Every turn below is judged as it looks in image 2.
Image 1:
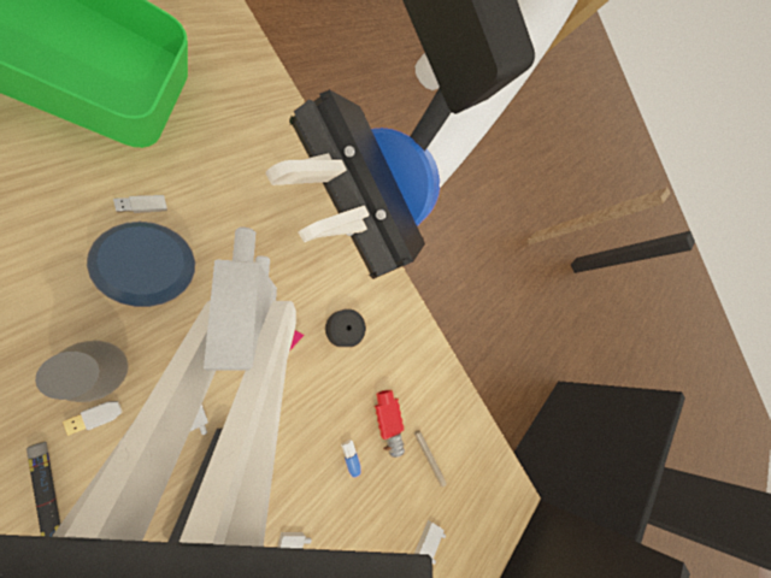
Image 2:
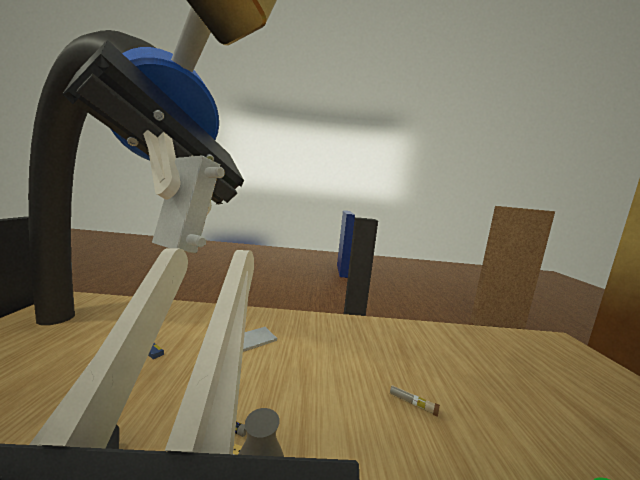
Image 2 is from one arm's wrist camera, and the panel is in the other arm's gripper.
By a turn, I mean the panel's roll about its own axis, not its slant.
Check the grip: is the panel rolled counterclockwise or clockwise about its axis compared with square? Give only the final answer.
Counterclockwise
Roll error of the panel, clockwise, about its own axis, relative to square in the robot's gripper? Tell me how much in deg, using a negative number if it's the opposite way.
-15.0
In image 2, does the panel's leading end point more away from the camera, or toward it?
Toward
